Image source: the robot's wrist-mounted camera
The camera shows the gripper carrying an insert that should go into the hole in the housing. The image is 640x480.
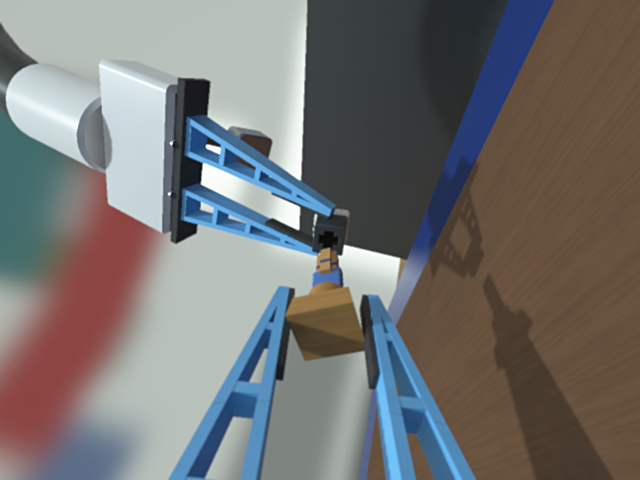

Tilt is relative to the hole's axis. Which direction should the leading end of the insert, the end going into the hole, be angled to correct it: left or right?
right
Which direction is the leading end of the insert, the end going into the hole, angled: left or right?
left
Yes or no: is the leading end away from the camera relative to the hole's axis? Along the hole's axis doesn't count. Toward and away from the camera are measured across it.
No
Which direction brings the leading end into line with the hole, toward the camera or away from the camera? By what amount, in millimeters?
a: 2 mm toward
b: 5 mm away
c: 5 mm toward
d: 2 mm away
d
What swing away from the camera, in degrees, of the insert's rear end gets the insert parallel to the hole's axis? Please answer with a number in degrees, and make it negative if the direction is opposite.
-3
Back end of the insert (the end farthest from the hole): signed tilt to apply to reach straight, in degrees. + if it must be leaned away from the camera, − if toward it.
-3°
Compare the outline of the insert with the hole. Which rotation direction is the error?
Counterclockwise
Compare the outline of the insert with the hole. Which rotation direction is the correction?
Clockwise
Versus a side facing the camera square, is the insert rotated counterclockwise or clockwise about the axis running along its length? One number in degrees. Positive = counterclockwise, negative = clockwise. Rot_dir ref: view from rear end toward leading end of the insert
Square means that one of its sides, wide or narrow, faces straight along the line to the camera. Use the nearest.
15
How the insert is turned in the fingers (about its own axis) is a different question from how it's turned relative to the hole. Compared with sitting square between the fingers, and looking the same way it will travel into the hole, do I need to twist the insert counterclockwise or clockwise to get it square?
clockwise
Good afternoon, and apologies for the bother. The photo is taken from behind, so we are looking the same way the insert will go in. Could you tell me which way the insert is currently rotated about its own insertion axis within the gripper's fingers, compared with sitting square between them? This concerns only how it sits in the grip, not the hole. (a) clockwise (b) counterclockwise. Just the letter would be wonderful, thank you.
b
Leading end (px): (327, 255)
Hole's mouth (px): (328, 240)
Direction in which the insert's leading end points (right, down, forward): [0.05, -0.49, 0.87]
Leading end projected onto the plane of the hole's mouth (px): (330, 238)
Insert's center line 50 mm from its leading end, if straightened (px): (317, 322)
